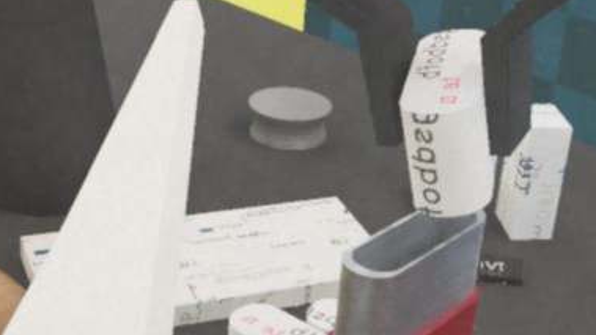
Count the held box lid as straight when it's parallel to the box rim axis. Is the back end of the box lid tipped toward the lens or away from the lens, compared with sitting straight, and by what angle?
Toward the lens, 2°
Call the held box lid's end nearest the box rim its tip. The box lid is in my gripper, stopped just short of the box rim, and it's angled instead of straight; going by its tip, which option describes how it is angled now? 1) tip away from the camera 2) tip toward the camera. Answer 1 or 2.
1
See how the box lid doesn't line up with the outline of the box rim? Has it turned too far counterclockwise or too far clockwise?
counterclockwise
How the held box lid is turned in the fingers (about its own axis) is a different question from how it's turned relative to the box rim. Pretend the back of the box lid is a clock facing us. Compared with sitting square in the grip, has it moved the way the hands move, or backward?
It has moved backward, 15°.
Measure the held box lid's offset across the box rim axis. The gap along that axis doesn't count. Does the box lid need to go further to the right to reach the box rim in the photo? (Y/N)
N
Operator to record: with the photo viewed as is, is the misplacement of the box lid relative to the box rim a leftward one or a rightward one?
Rightward
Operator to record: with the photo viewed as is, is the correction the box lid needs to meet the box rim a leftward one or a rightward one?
Leftward
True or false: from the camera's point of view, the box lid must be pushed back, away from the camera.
False
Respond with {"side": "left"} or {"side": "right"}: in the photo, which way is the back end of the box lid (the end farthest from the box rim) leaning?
{"side": "left"}
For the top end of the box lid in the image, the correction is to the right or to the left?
right
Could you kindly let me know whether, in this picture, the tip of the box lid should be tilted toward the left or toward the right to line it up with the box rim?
The tip should be tilted toward the left.
